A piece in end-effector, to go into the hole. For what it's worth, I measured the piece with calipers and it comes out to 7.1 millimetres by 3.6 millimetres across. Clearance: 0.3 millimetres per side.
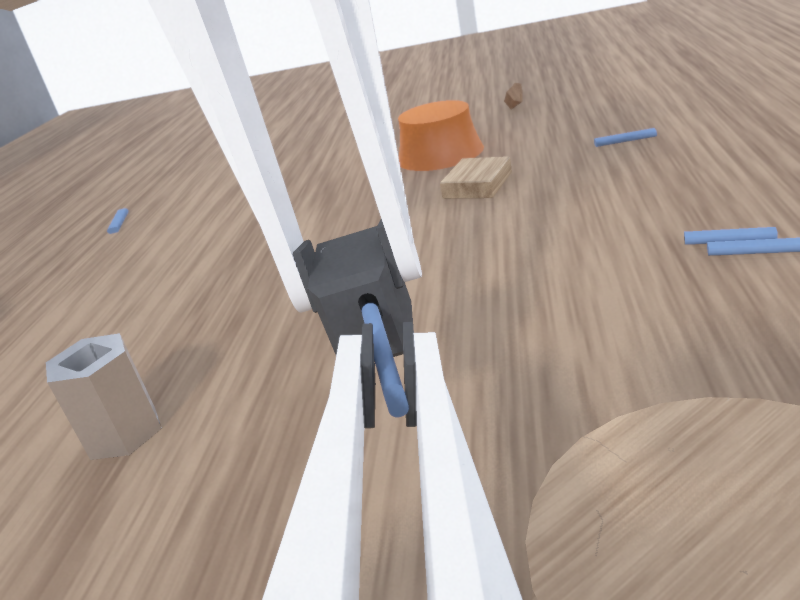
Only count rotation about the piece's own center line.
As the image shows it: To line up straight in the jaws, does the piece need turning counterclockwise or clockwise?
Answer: Clockwise
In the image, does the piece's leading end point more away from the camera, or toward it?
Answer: Away
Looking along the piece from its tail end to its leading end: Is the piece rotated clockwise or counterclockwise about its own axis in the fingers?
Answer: Counterclockwise
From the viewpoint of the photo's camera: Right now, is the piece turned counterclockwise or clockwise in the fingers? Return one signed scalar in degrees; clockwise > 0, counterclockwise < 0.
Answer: -13
